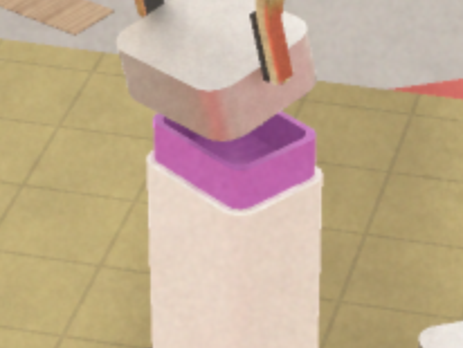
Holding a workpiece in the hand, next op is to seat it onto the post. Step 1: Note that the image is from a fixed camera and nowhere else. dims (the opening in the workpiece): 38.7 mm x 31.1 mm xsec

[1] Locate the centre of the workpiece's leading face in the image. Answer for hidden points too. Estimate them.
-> (222, 85)
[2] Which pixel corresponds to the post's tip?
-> (234, 126)
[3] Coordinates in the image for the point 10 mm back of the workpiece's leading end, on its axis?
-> (214, 53)
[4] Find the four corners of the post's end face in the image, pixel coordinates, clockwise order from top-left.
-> (146, 117), (230, 81), (322, 134), (238, 174)
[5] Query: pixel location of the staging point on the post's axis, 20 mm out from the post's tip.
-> (234, 59)
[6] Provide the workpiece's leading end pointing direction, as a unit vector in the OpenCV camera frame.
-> [0.17, 0.72, 0.67]
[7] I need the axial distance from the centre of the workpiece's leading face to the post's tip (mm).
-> 13.6
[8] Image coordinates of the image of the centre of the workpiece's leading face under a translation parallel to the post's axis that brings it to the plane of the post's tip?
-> (222, 131)
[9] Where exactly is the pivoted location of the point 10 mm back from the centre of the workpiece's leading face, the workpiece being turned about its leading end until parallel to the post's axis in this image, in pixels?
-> (222, 51)
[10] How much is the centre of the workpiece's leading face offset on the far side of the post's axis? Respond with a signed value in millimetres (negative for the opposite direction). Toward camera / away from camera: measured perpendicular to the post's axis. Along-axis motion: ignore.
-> -2.4
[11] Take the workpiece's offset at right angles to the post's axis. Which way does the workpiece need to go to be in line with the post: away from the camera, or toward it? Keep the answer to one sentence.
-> It needs to go away from the camera.
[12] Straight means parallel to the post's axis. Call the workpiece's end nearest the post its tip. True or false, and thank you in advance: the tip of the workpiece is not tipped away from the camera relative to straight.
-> False
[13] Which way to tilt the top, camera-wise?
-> Away from the camera.
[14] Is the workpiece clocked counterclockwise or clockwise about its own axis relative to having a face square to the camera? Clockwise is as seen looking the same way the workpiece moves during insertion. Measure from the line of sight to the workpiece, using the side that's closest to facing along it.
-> counterclockwise
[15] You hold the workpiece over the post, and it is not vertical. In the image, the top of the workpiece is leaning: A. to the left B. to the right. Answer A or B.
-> A
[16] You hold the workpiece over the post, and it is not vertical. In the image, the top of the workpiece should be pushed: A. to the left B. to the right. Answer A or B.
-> B
